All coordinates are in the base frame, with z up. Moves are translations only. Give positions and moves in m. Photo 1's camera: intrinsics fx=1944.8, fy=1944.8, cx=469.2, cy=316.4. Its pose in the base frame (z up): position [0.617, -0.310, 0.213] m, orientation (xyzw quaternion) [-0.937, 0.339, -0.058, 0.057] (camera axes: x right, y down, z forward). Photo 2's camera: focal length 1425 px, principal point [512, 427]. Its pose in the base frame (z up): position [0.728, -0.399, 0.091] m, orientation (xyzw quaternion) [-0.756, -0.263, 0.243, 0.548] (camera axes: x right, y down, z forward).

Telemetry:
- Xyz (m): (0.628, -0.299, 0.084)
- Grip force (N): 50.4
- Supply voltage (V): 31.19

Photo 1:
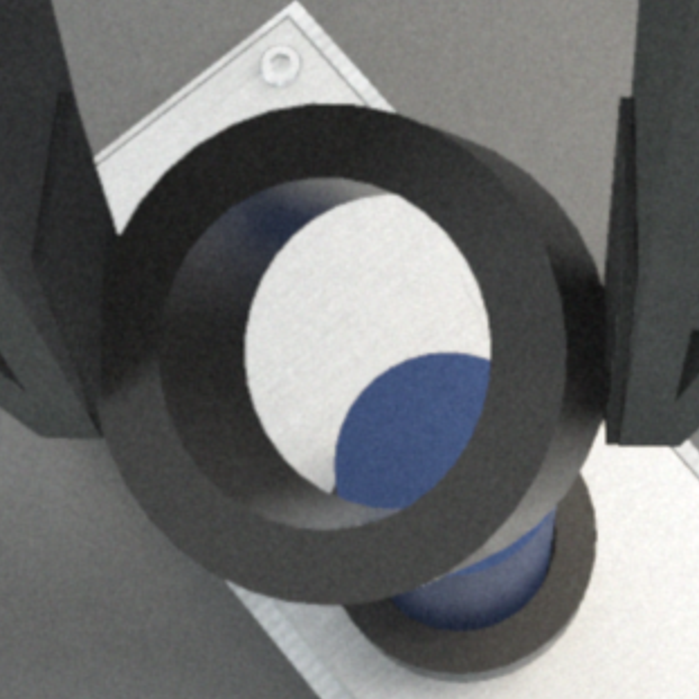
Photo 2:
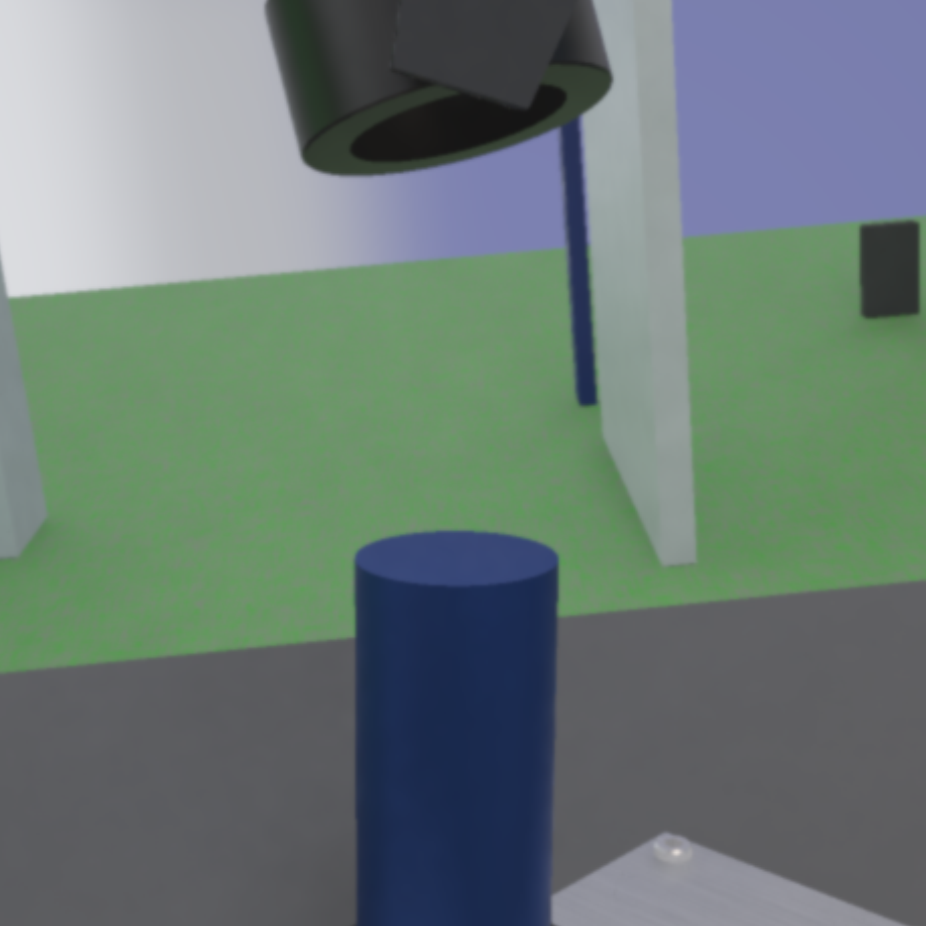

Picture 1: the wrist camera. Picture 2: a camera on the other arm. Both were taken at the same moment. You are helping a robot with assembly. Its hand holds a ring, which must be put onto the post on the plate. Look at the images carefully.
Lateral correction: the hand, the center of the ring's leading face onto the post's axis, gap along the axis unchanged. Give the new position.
(0.630, -0.301, 0.084)
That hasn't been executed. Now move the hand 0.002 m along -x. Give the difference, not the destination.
(-0.002, 0.000, 0.000)
